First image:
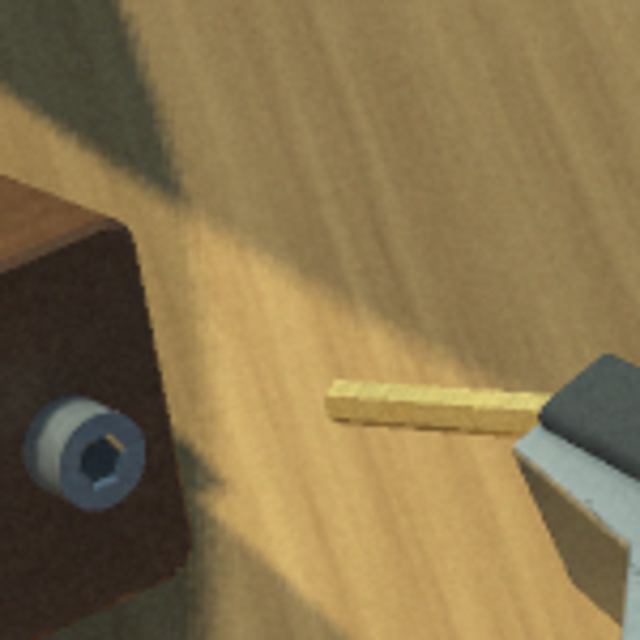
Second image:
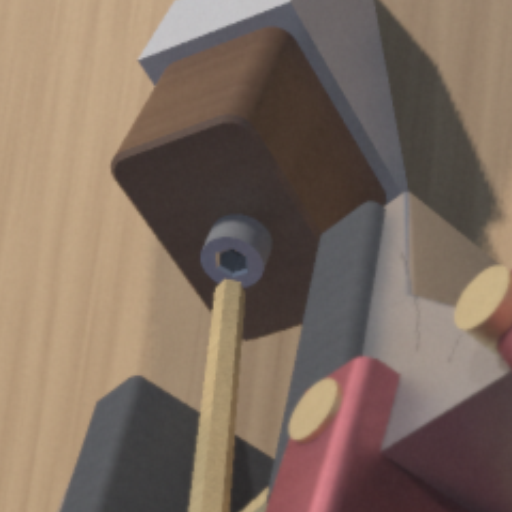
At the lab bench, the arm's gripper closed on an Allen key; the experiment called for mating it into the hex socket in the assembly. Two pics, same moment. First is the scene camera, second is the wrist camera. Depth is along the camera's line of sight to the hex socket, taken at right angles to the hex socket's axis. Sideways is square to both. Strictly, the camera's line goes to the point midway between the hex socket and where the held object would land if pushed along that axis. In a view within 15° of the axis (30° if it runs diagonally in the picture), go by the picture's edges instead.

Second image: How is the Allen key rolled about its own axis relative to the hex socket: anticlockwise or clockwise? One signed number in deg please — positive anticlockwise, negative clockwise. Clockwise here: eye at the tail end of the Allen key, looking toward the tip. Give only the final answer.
+18
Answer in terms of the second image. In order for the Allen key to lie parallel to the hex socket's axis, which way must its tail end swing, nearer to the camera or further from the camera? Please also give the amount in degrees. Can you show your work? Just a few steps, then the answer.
Tip at (230, 291)
30 mm back along its center line: (216, 439)
If it were straight, that would be at (145, 497)
The difference has a component of 66.4 px nearer to the camera
At about 7.99 px/mm, that's 66.4 / 7.99 = 8.3 mm
Its tail end leans asin(8.3 / 30) = 16° that way, so its tip points further from the camera
So: Further, 16 degrees
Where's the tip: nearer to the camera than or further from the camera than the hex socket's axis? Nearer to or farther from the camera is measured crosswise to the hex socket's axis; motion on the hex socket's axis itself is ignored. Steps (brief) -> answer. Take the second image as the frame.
The second image: tip at (230, 291), hex socket at (232, 262)
The first image: tip at (335, 401), hex socket at (102, 461)
Let g be the gap along the axis, d the offset away from the second image's camera, and s the offset to the right in the second image
s ≈ 1.0 mm
In the second image it looks 2.8 mm out along the axis: 0.63 g + 0.77 d = 2.8
In the first image it looks -10.8 mm across the axis (down is positive): 1.0 d + 0.07 s = -10.8
Solving: g = 17.7 mm, d = -10.9 mm
So: Nearer
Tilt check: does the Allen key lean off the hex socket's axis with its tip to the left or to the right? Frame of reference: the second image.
Left
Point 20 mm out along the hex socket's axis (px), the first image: (266, 542)
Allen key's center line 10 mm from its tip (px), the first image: (456, 410)
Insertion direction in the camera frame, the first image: [-0.38, -0.25, 0.89]
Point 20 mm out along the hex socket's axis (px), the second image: (185, 372)
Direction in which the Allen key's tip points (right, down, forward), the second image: [-0.18, -0.44, 0.88]
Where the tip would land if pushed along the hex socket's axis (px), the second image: (268, 197)
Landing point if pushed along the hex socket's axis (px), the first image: (187, 338)
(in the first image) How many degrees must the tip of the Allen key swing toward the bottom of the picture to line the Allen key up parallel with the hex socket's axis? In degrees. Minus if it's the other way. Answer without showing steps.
-15
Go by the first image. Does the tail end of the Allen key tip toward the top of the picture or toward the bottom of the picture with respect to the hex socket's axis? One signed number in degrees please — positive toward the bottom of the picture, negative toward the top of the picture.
-15
